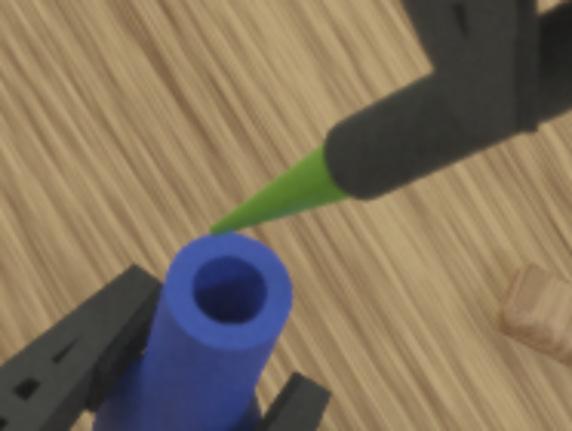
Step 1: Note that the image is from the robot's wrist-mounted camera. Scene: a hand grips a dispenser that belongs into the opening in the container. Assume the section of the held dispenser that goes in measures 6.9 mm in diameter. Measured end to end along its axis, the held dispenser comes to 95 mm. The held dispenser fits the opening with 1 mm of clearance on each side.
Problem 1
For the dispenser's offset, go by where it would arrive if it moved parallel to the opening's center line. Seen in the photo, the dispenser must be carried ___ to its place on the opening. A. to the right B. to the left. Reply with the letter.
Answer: A
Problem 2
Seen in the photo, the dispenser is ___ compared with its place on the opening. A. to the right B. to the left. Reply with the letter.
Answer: B
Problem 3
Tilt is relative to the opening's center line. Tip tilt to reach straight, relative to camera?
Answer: 2° toward the camera.
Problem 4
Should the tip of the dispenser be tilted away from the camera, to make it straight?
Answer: No
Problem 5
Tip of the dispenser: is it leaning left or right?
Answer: Left.
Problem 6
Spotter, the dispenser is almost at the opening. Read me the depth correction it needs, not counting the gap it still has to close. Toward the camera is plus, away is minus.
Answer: +4.9 mm
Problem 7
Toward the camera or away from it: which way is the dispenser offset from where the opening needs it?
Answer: Away
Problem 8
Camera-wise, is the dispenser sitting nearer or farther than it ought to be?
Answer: farther
